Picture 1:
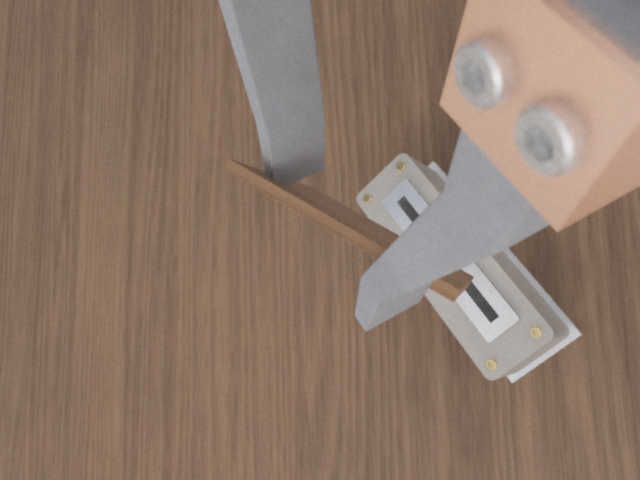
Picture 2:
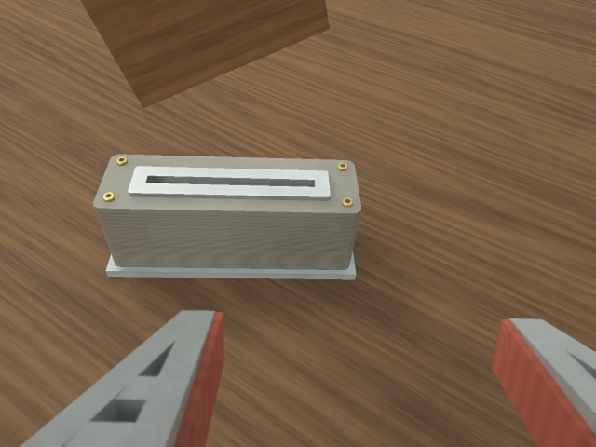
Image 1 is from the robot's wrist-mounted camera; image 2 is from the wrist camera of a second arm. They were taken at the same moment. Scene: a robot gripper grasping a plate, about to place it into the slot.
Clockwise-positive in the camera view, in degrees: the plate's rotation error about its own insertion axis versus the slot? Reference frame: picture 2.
-21°
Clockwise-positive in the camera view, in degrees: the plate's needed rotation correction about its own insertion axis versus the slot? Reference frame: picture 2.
21°
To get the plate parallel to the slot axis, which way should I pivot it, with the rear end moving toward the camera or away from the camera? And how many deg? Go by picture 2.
7° away
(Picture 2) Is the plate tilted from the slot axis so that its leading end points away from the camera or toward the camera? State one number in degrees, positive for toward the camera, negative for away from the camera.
-7
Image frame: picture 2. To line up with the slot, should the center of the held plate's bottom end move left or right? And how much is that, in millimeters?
4.0 mm left
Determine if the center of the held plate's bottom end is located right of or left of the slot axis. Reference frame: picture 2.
Right
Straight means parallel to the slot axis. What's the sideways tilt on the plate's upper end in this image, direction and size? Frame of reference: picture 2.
Left, 15°
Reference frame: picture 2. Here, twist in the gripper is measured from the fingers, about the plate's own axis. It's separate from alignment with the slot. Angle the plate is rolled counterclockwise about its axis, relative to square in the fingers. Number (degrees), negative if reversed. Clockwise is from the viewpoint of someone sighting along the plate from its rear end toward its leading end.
22
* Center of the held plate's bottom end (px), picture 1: [387, 233]
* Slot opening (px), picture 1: [444, 255]
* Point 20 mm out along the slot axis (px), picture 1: [426, 250]
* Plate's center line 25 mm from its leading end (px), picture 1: [371, 231]
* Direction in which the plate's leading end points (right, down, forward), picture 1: [0.32, 0.03, 0.95]
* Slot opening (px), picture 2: [231, 181]
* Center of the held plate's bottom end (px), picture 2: [236, 65]
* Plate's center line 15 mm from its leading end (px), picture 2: [222, 24]
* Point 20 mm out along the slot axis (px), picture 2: [229, 140]
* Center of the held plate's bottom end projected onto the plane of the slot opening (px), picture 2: [241, 181]
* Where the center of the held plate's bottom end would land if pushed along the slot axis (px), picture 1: [439, 248]
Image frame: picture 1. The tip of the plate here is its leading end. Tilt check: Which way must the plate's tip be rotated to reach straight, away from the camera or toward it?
The tip must be rotated 16° toward the camera.
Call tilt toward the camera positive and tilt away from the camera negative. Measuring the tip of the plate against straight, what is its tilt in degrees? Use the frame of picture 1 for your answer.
-16°
